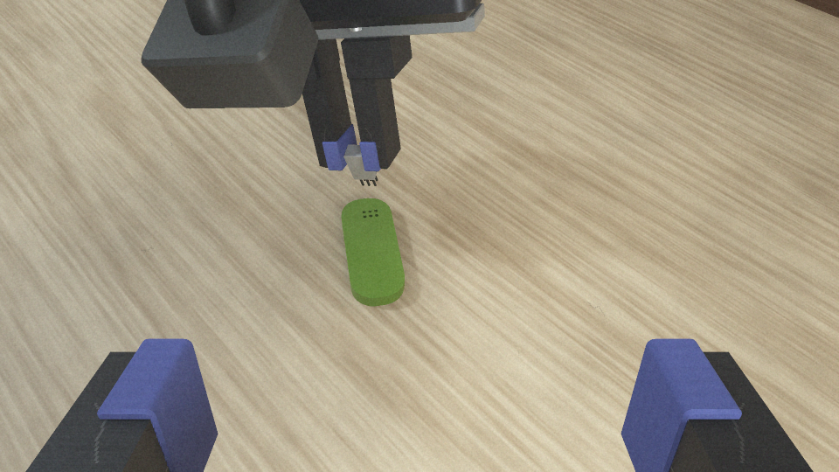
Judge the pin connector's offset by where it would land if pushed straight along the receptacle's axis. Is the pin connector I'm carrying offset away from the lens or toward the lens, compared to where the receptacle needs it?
It's offset toward the lens.
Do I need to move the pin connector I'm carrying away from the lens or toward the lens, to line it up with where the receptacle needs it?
I need to move it away from the lens.
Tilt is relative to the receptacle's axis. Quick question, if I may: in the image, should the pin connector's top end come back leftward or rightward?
It should come back 15° rightward.
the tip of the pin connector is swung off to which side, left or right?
right
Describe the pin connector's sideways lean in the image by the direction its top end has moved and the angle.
Left, 15°
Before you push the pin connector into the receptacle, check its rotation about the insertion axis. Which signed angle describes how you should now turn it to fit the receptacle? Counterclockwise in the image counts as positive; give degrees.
+23°
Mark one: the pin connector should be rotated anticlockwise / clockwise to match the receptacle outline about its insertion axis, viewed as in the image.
anticlockwise
